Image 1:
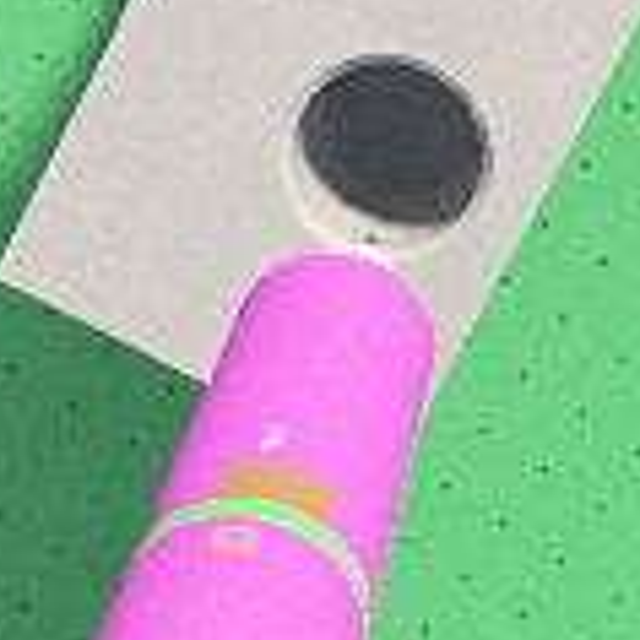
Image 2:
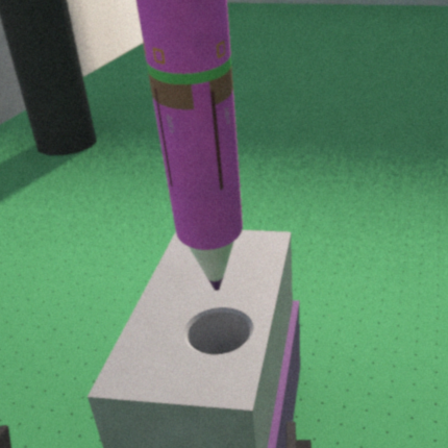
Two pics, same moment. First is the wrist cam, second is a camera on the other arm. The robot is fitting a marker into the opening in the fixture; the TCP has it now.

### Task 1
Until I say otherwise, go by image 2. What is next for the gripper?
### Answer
Swing the marker's back end 8° away from the viewer, pivoting on its leading end. Shift the marker 0.9 mm to the left and 4.2 mm away from the viewer. Then guide it straight in.
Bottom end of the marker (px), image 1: (369, 243)
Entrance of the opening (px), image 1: (386, 159)
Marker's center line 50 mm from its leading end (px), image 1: (290, 478)
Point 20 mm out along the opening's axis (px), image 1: (367, 202)
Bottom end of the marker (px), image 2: (216, 288)
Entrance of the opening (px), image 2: (218, 329)
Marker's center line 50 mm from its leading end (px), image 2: (199, 145)
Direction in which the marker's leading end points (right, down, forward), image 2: [0.01, 0.75, 0.66]
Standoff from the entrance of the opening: 19.9 mm
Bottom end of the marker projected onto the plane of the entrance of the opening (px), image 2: (222, 337)
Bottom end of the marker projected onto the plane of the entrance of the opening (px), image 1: (387, 197)
